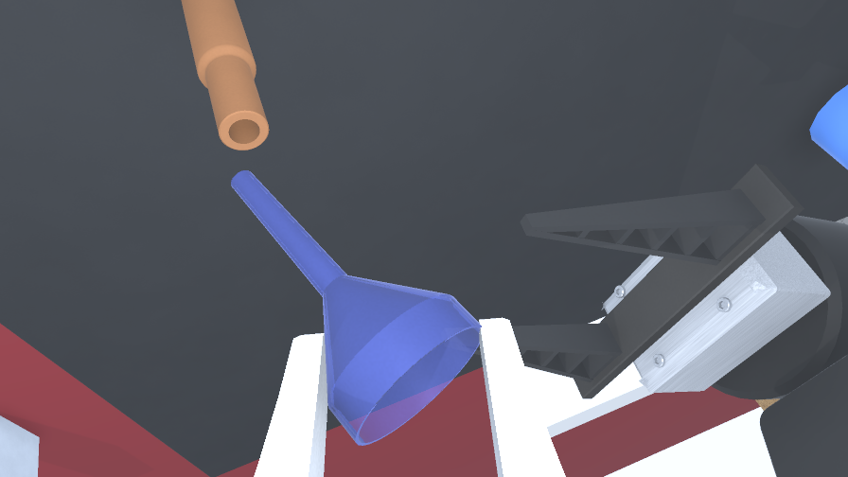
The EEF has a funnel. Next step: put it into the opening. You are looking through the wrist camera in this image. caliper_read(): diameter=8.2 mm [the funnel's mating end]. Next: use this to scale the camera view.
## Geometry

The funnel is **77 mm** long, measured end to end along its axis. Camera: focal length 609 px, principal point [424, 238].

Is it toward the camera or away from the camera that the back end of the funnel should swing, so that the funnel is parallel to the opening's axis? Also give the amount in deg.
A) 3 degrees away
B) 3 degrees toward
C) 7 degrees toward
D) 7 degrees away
C

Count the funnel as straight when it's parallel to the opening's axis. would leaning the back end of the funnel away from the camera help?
no

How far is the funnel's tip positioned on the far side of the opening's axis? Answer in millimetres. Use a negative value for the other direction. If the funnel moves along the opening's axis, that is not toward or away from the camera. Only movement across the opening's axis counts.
-3

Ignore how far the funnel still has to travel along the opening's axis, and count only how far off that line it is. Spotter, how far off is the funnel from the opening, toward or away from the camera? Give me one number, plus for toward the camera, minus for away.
+3 mm

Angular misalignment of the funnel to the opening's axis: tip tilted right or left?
Left

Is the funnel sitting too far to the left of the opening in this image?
Yes
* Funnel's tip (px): [241, 179]
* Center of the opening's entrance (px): [244, 131]
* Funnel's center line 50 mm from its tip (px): [351, 304]
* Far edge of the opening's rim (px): [247, 143]
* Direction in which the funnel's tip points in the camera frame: [-0.65, -0.65, 0.39]

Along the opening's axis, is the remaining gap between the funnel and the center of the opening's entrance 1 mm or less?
No
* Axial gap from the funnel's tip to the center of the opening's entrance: 25 mm
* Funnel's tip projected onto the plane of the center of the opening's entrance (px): [227, 125]
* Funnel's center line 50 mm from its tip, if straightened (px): [278, 323]
